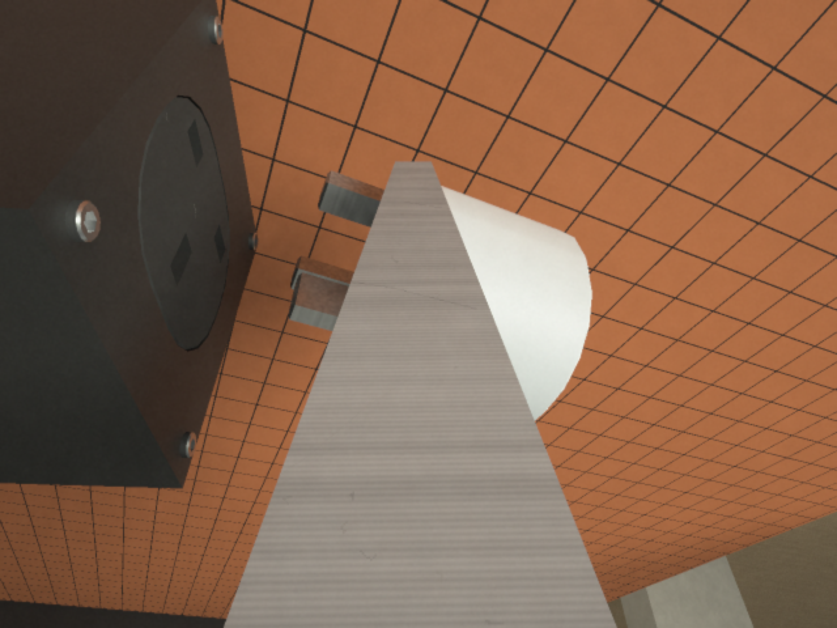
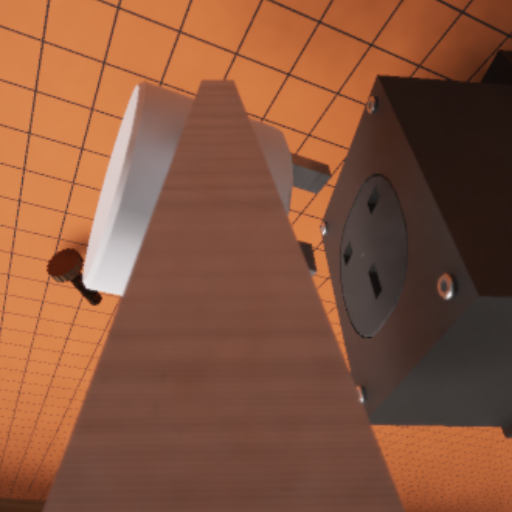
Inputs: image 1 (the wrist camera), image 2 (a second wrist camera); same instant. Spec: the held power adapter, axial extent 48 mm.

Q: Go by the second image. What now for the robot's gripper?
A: Swing the held power adapter's rear end 11 degrees down in the image and 14 degrees away from the camera, pivoting on its tip. Shift the held power adapter 4 mm down in the image and 5 mm away from the camera. Then push it straight in.
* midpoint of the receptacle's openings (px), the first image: (194, 229)
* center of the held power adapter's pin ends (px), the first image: (299, 266)
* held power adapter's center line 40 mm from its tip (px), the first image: (490, 323)
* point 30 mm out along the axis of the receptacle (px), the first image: (368, 241)
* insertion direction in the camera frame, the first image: [-1.00, -0.06, -0.07]
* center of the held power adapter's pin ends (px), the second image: (306, 238)
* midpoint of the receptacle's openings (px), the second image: (367, 256)
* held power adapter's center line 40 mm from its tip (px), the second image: (147, 194)
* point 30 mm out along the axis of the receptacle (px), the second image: (252, 251)
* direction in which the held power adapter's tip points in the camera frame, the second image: [0.92, 0.25, 0.31]
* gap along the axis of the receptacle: 18 mm
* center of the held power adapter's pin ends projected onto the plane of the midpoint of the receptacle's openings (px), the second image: (376, 241)
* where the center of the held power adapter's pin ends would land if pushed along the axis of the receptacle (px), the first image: (201, 260)
